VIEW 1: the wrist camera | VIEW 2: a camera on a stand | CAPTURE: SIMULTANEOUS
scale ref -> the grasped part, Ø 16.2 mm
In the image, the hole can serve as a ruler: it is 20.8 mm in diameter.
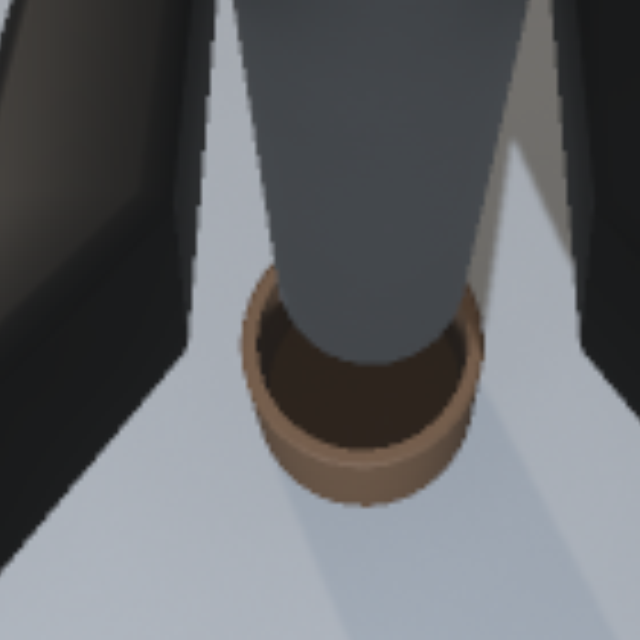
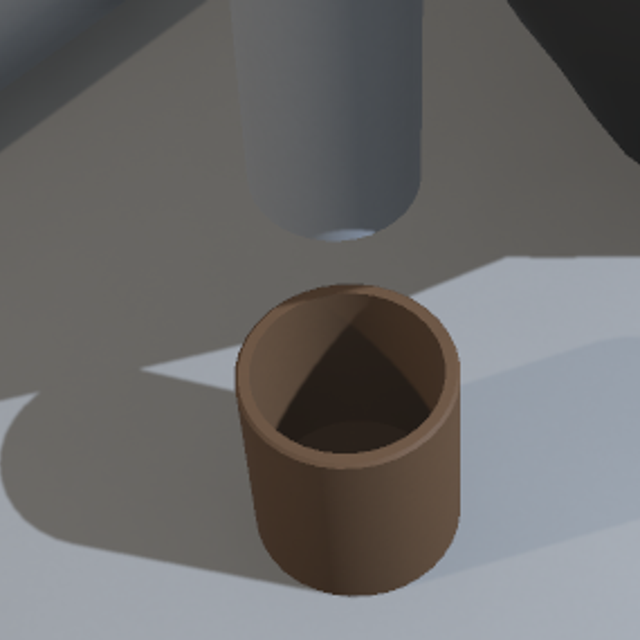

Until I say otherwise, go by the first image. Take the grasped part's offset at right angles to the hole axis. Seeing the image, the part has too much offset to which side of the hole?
The right
